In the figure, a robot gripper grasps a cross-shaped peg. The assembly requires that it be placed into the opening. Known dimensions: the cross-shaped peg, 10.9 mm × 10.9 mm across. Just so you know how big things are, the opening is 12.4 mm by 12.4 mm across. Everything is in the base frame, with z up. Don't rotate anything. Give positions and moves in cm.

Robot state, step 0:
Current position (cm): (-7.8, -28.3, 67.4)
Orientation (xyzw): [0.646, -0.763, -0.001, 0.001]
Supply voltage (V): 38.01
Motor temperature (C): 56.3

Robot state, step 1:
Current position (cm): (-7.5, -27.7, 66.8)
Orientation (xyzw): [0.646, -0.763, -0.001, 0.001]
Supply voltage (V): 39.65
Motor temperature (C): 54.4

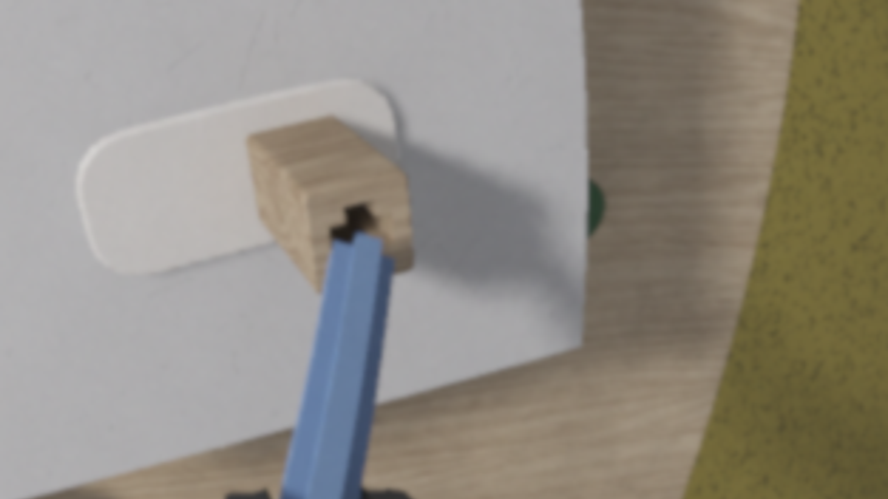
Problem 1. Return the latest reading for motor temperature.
54.4 C

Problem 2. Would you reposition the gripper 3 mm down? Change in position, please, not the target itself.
(0.0, 0.0, -0.3)
